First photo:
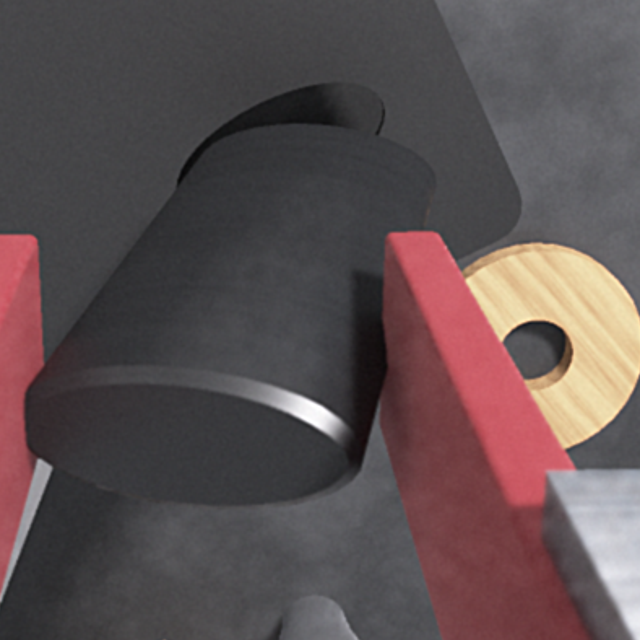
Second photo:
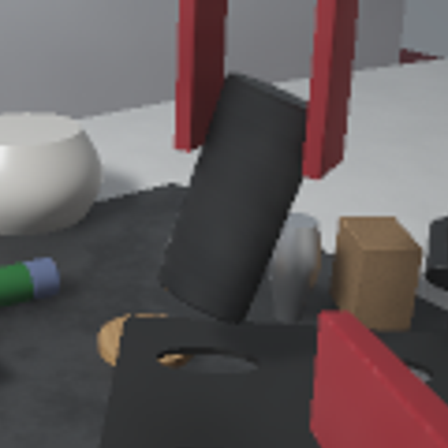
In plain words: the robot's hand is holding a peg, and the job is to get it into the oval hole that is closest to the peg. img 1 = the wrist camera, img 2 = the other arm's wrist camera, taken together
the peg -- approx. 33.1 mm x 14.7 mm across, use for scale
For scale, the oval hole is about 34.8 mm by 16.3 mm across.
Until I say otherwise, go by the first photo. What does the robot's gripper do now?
Swing the peg's back end 14° right and 7° toward the top of the picture, pivoting on its tip. Twist it 26° counterclockwise, as seen from its back end. Shift the peg 3.9 mm left and 2.0 mm toward the bottom of the picture. Then slide it straight in.

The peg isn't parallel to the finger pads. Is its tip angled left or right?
Right
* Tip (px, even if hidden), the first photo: (316, 172)
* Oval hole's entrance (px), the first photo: (279, 151)
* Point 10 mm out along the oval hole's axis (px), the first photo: (283, 166)
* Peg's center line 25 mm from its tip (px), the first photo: (281, 242)
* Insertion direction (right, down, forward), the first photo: [-0.03, -0.30, 0.95]
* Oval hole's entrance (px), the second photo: (208, 360)
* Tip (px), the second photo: (199, 300)
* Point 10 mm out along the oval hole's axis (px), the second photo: (210, 334)
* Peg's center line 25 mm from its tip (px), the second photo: (225, 233)
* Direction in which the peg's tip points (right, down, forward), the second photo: [-0.27, 0.82, 0.51]
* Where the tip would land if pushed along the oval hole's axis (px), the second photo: (195, 359)
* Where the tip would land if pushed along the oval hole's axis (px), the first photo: (305, 138)
